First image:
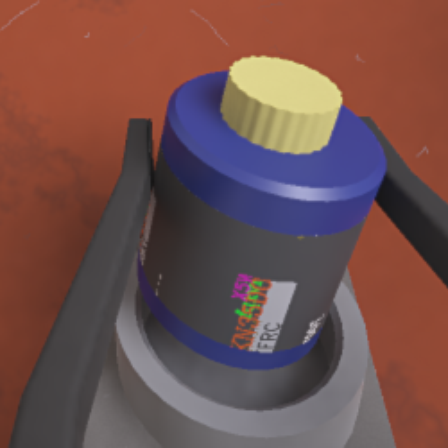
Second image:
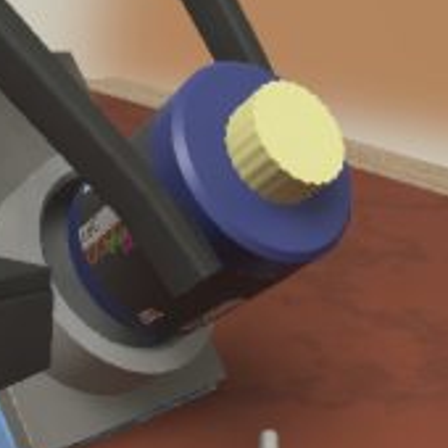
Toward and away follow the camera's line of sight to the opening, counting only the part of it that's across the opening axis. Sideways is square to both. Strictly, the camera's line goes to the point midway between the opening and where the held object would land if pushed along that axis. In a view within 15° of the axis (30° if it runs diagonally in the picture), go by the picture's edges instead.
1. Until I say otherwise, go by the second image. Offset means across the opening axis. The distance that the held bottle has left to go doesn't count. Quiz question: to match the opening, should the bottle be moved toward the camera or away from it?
Toward it
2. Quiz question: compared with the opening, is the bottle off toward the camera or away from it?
Away from it
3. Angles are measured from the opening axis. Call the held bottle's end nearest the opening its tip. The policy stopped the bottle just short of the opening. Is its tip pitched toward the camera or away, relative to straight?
Its tip is pitched away from the camera.
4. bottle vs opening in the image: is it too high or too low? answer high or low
low
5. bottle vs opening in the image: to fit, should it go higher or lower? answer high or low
high
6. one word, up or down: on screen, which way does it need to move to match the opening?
up
